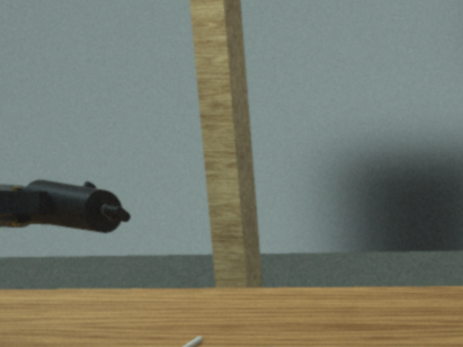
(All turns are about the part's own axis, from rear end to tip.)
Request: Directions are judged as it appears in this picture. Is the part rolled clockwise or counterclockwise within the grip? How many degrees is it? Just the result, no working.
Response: 31° clockwise
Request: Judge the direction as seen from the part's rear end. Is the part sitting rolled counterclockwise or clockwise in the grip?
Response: counterclockwise
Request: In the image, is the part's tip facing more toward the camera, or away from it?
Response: toward
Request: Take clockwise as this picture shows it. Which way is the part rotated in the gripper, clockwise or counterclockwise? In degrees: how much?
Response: 31° clockwise
